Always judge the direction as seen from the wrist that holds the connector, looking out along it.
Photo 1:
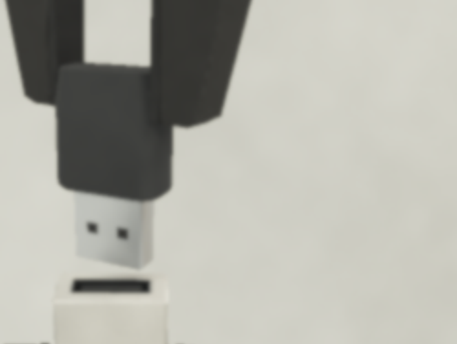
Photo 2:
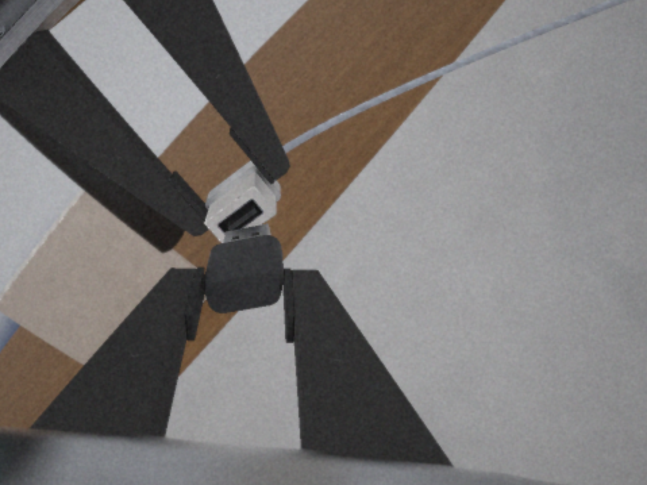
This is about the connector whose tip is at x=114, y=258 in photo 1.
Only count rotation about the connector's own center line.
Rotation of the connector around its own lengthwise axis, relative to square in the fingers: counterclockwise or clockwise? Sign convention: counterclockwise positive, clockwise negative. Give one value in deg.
12.7
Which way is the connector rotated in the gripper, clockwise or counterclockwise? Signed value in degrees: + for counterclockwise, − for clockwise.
12.7
